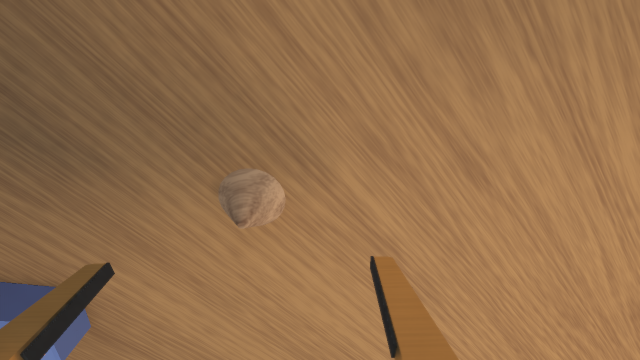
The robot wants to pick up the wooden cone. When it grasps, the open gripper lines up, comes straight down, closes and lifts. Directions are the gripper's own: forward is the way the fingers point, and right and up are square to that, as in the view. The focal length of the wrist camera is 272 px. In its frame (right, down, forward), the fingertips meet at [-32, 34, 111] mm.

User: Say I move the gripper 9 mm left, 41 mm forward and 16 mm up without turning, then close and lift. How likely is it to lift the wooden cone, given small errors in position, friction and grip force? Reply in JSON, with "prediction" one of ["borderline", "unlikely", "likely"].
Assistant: {"prediction": "unlikely"}

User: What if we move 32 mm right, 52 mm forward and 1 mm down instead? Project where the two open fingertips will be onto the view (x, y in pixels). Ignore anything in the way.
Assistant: [228, 201] and [409, 196]

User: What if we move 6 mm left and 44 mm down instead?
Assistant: [133, 336] and [351, 330]

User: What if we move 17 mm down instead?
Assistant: [127, 297] and [367, 291]

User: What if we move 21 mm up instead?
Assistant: [92, 226] and [373, 219]
